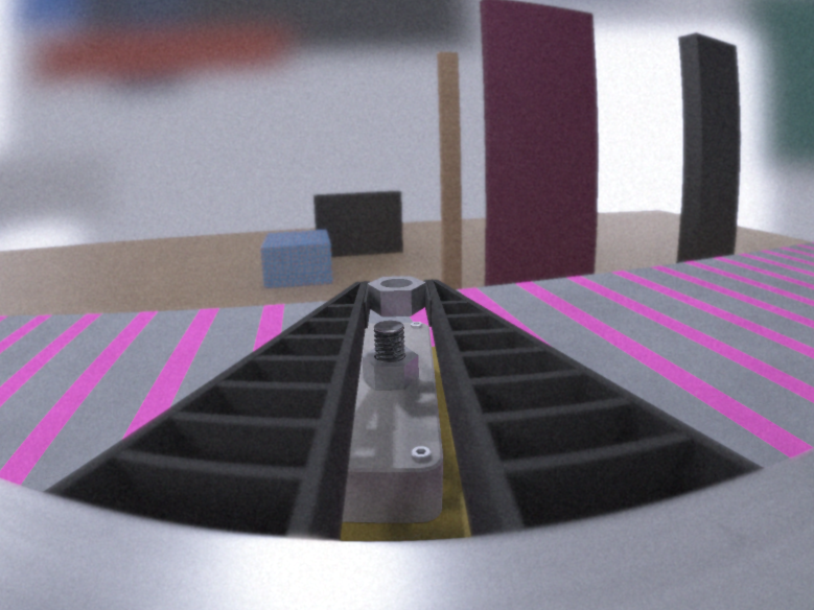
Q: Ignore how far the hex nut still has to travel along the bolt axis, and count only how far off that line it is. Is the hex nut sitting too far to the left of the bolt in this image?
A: No
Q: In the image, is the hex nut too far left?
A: No
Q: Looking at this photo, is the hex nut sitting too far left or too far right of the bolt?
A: It's sitting too far right.
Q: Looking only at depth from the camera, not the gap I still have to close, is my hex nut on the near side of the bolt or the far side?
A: It's on the far side.
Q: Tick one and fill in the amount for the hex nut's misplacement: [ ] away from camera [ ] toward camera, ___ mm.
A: Away from camera, 3.8 mm
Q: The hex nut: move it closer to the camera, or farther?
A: Closer
